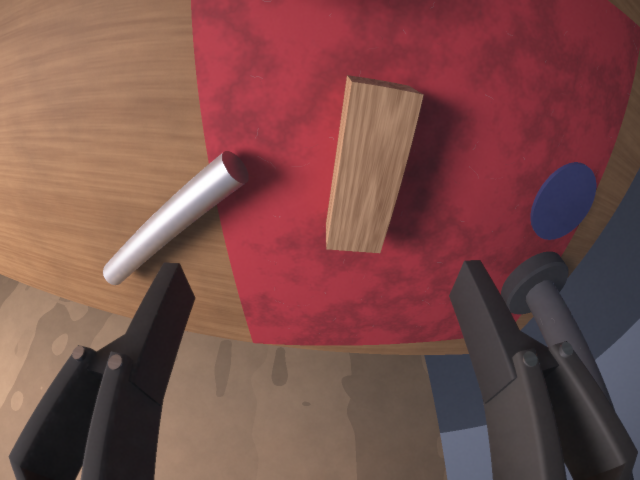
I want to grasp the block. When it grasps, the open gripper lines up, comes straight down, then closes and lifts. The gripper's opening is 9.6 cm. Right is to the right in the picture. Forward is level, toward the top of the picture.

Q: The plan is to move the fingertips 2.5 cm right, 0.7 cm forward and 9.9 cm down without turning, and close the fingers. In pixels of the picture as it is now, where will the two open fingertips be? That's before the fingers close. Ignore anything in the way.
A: [283, 151] and [437, 153]

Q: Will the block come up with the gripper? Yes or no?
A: Yes
